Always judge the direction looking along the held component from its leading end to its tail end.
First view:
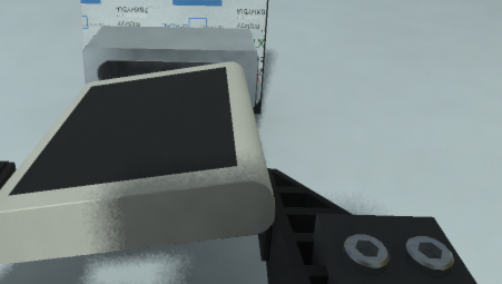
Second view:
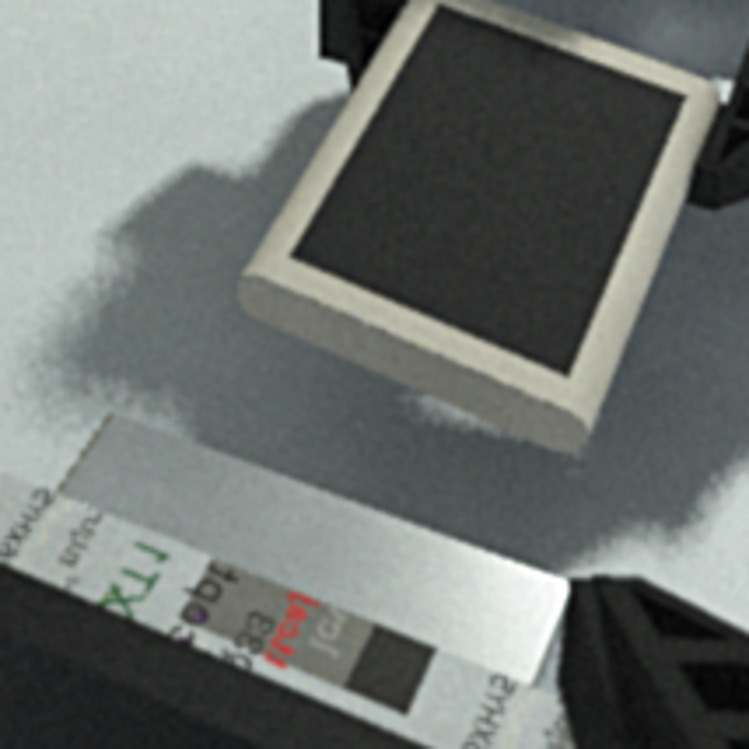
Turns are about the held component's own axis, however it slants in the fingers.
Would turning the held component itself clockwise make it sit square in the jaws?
No
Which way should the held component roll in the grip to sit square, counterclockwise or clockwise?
Counterclockwise
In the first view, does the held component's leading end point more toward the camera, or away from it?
Away
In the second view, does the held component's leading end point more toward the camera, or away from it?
Toward
